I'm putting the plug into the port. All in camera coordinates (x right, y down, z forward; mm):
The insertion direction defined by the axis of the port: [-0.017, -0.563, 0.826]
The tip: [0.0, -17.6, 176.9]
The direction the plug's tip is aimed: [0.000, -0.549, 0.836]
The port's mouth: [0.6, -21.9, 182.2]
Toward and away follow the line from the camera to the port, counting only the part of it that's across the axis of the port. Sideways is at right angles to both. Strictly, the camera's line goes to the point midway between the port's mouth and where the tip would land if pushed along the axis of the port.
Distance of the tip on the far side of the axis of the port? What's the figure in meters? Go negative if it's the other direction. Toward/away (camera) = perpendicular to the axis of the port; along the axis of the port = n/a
0.0006
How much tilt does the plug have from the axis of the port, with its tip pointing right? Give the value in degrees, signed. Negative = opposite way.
1
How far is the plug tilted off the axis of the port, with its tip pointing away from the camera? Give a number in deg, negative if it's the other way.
1
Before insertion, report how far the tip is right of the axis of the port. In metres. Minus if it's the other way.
-0.0007
